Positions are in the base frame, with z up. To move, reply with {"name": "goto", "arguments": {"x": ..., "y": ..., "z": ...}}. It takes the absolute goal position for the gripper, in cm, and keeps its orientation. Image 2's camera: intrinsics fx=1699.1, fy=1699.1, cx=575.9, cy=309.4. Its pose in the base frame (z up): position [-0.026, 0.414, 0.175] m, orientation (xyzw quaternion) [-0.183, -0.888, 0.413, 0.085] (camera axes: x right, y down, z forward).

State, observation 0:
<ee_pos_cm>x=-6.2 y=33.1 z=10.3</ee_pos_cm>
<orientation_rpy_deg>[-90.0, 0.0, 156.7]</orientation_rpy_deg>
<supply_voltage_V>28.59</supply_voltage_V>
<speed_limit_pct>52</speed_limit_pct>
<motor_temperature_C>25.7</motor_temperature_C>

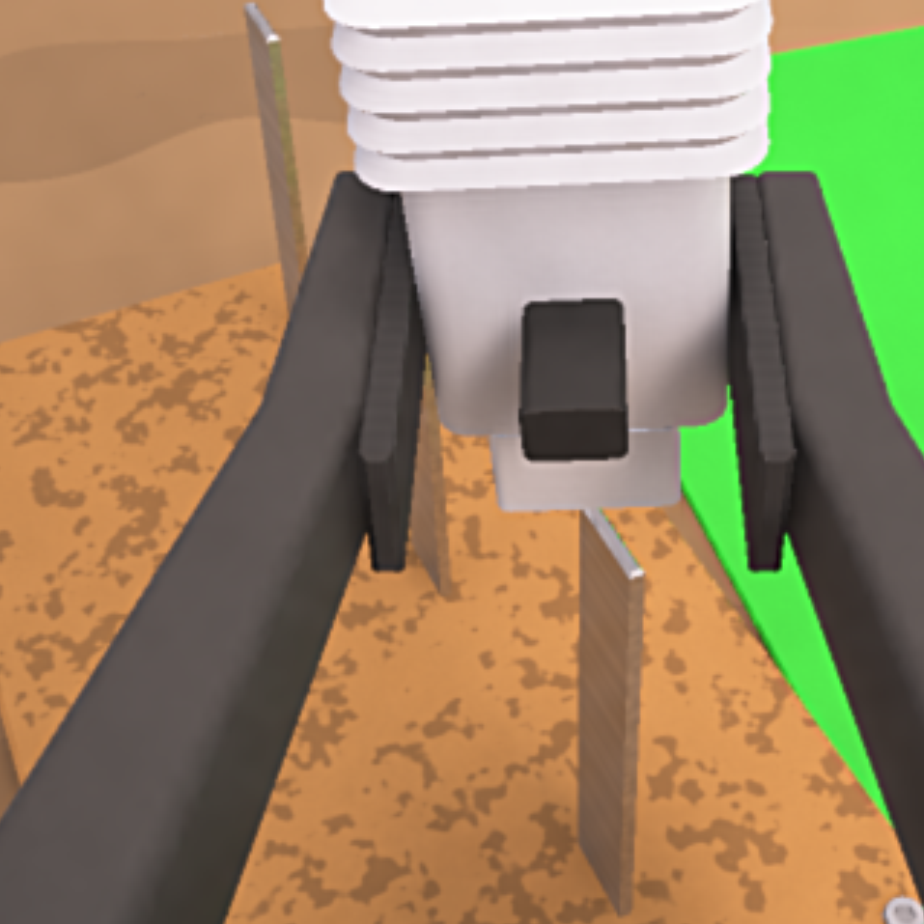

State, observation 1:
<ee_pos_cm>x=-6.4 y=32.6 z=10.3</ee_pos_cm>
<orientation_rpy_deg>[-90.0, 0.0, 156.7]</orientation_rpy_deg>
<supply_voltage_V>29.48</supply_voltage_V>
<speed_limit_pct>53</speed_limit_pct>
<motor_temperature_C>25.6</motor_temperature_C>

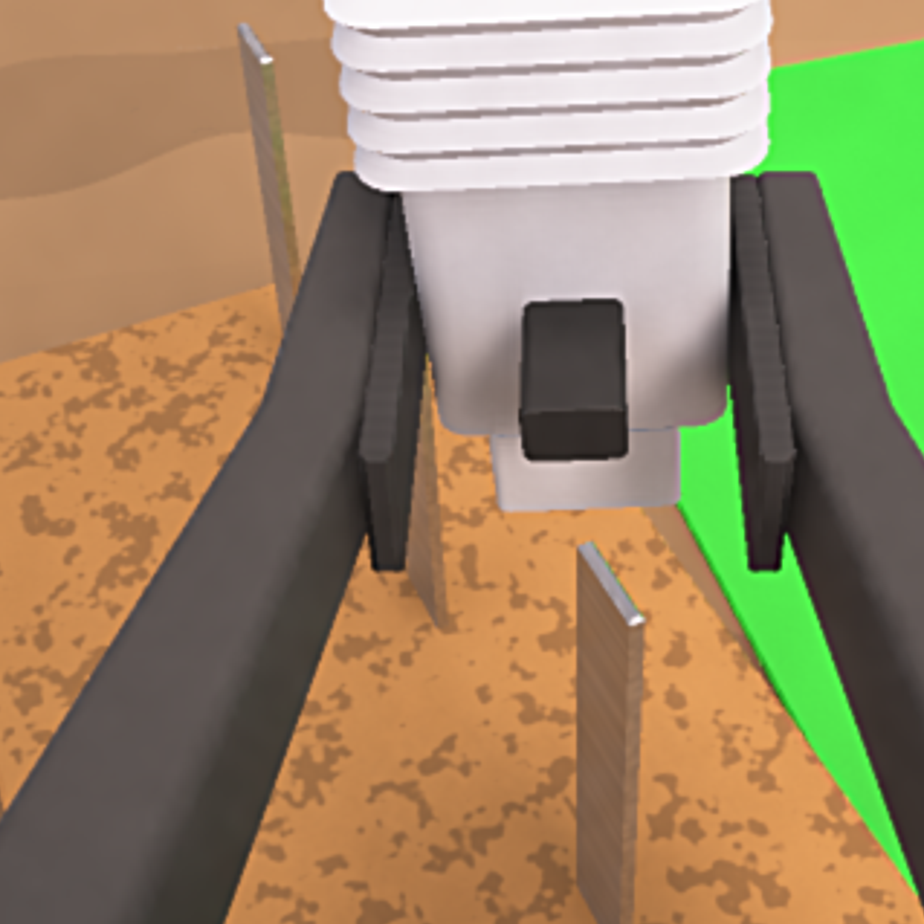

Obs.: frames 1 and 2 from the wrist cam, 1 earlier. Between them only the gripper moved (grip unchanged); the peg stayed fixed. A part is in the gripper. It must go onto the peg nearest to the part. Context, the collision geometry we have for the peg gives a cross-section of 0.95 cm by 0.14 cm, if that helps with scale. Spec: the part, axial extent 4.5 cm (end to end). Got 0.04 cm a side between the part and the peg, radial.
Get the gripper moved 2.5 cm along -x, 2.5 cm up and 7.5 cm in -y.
{"name": "goto", "arguments": {"x": -8.9, "y": 25.1, "z": 12.8}}
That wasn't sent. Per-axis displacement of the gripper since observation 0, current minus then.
x=-0.2 y=-0.5 z=0.0
